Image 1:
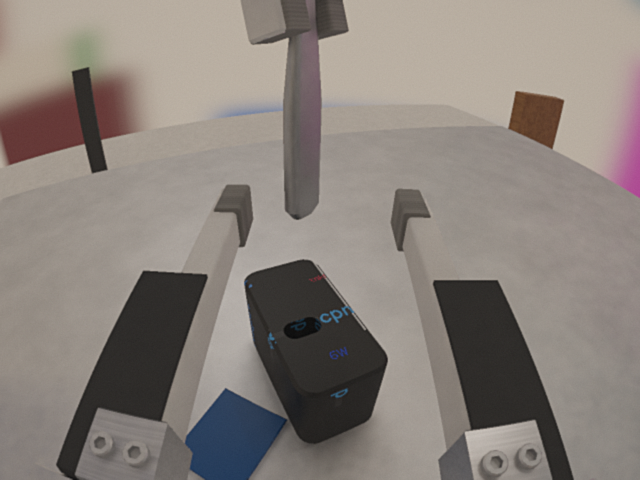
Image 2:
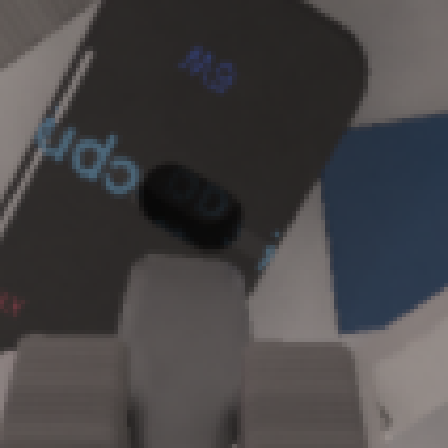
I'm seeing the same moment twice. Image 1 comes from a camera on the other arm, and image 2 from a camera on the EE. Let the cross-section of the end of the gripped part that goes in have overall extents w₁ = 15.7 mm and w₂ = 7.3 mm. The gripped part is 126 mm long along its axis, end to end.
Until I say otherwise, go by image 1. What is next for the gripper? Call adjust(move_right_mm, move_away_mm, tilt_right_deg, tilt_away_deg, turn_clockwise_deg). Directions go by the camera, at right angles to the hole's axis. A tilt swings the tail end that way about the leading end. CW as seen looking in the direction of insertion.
adjust(-0.1, -0.4, 0, 0, 23)
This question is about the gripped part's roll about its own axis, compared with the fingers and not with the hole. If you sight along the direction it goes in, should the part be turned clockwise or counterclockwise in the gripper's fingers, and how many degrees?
Counterclockwise, 5 degrees
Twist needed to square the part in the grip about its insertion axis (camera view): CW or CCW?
CCW
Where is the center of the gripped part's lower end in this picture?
(302, 214)
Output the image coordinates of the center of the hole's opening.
(302, 327)
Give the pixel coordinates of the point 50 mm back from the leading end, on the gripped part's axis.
(303, 84)
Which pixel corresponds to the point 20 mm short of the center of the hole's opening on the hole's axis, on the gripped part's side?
(302, 299)
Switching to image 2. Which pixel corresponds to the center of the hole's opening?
(190, 208)
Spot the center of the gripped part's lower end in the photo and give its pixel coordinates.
(187, 278)
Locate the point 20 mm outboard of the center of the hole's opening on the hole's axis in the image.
(190, 225)
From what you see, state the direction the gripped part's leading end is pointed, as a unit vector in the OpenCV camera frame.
[0.01, -0.38, 0.93]
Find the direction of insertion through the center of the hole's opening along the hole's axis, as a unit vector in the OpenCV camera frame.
[0.01, -0.38, 0.93]
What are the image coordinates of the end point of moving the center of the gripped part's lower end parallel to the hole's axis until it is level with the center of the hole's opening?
(189, 208)
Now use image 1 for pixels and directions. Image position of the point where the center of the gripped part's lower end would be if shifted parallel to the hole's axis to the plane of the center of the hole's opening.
(302, 327)
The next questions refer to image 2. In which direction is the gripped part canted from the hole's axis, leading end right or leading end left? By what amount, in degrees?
0°
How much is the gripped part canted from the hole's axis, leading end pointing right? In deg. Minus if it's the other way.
0
